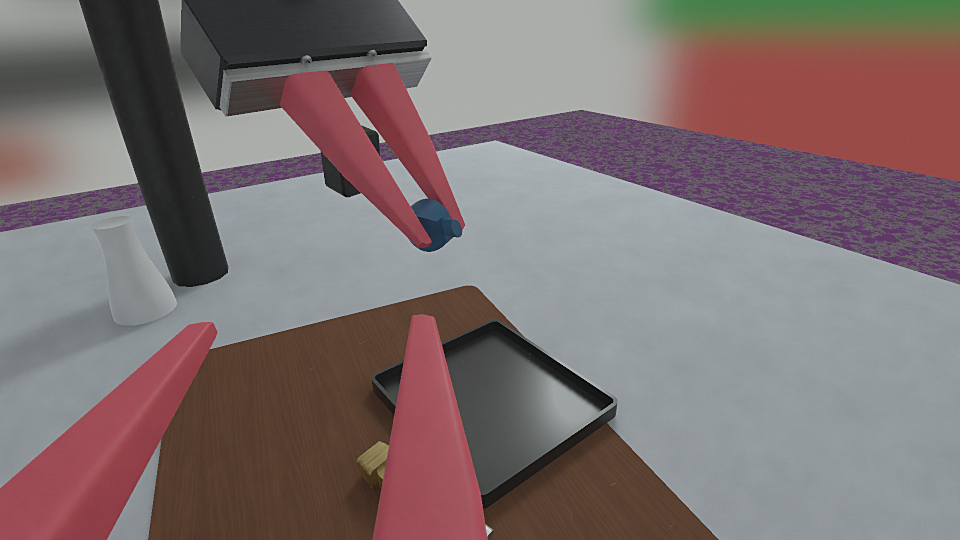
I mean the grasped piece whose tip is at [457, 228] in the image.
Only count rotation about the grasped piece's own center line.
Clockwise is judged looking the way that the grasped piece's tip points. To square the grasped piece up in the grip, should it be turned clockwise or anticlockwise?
anticlockwise
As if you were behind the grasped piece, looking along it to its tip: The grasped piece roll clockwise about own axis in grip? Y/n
yes
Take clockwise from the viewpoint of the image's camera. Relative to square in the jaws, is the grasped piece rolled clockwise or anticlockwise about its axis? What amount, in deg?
anticlockwise, 17°
